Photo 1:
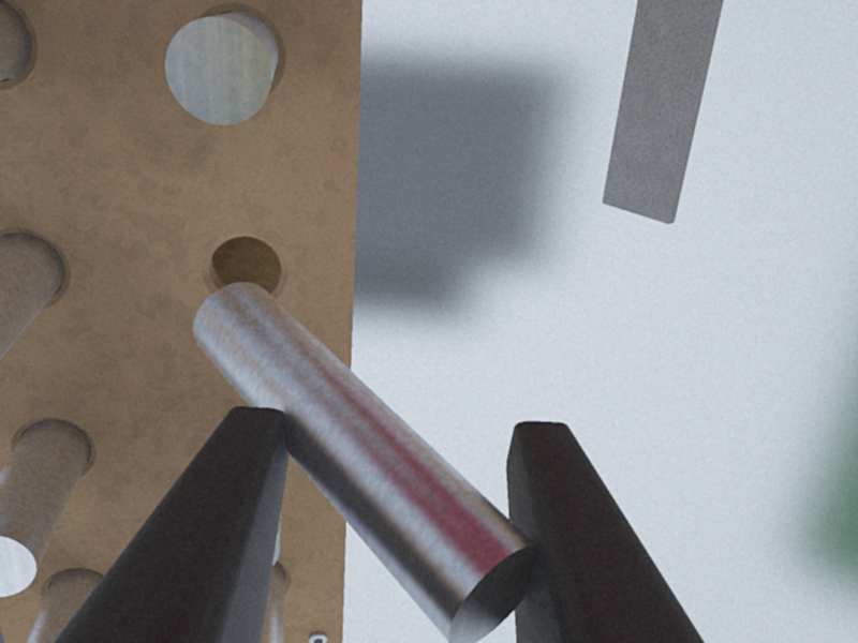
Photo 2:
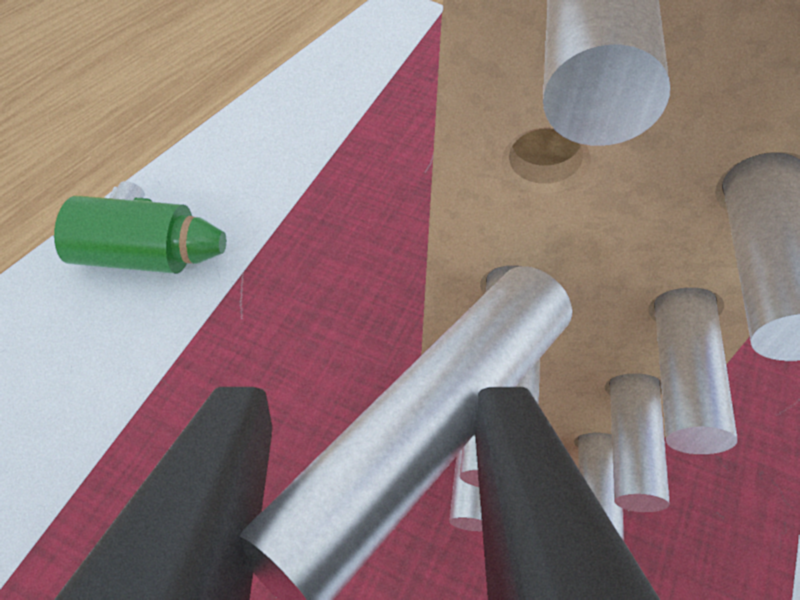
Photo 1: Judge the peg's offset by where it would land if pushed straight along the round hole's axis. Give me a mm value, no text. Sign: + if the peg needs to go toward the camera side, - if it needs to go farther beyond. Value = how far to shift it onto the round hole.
-2.7

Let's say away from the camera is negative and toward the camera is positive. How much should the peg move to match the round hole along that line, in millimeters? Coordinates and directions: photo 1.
-2.7 mm

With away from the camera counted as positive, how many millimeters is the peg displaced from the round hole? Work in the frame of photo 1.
-2.7 mm

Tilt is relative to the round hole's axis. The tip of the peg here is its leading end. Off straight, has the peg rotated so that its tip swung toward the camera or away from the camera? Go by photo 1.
Toward the camera

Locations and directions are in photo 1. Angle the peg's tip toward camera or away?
away

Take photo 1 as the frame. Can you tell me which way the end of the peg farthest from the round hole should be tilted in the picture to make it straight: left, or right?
Left

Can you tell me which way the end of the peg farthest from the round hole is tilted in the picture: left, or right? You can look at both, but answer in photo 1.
Right
